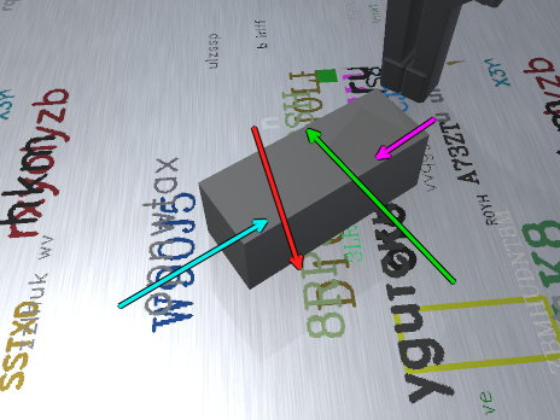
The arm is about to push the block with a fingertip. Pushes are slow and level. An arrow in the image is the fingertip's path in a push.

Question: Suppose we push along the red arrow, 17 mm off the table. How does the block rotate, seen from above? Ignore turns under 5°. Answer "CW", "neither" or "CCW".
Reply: CCW
